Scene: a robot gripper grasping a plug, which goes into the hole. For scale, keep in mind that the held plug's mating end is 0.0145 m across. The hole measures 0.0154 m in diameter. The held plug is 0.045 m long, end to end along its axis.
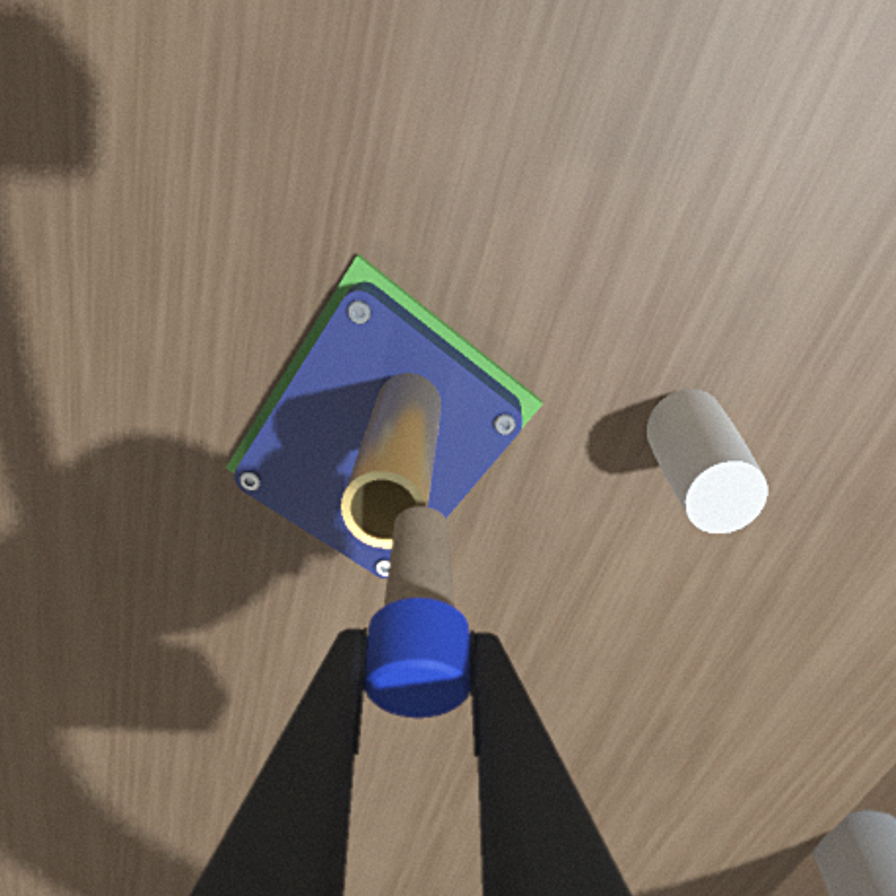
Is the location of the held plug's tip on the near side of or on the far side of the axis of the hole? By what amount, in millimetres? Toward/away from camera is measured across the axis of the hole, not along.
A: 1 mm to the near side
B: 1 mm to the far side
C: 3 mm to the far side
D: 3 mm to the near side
B
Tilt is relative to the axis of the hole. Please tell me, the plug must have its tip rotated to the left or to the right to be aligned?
To the right.
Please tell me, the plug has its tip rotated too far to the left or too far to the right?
Too far to the left.
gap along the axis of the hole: 2 mm
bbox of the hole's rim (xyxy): [350, 479, 417, 540]
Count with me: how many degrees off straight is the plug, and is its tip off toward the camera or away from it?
16 degrees, toward the camera.
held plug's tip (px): (421, 526)
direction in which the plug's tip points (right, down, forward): [-0.01, -0.80, 0.60]
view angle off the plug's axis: 45°
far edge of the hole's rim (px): (378, 539)
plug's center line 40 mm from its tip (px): (418, 673)
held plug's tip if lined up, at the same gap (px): (383, 514)
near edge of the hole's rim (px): (389, 480)
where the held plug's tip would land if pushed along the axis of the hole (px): (421, 522)
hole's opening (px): (384, 510)
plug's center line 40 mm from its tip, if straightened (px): (405, 631)
